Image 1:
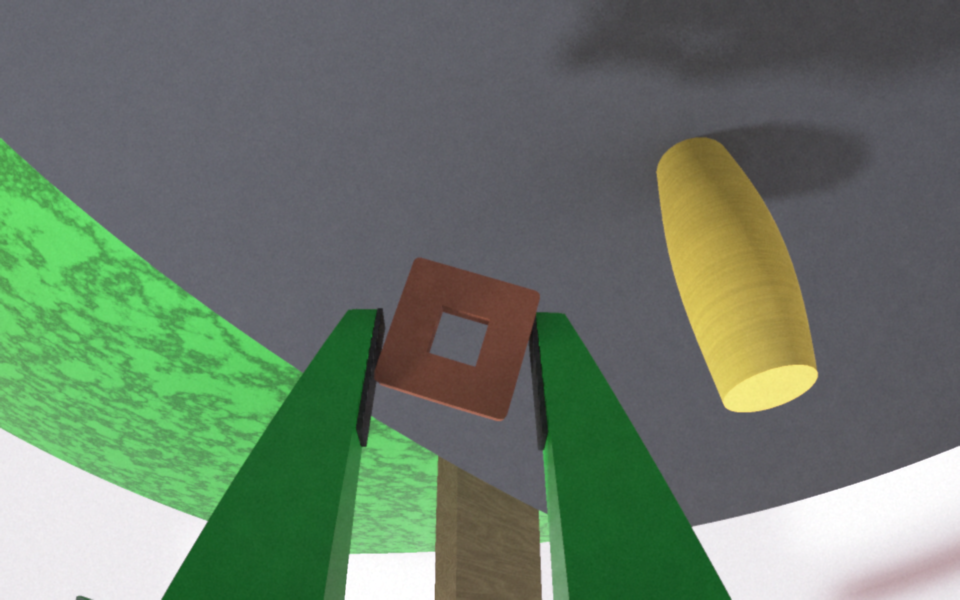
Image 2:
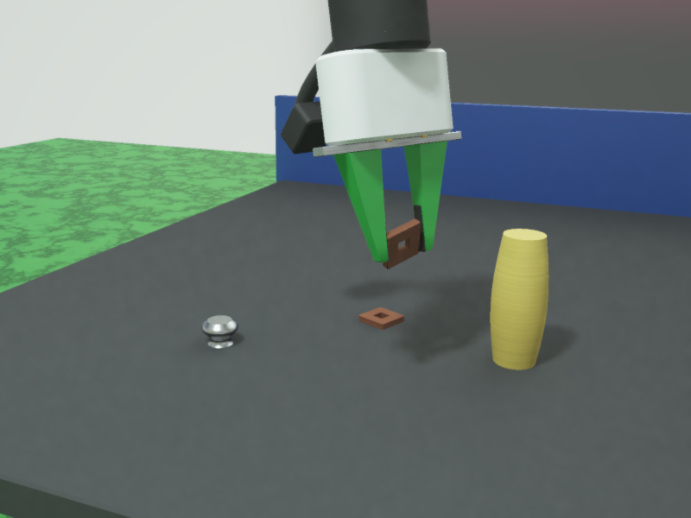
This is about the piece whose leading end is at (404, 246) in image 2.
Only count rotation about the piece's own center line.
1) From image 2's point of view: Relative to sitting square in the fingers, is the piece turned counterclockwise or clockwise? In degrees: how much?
counterclockwise, 16°

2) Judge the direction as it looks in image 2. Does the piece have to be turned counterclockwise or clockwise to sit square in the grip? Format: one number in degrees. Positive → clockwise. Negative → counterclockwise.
16
